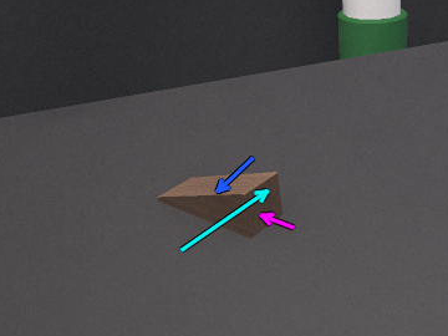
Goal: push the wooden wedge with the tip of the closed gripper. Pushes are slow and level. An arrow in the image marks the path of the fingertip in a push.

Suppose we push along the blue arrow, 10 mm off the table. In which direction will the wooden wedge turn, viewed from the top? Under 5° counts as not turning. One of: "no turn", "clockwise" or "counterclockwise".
counterclockwise
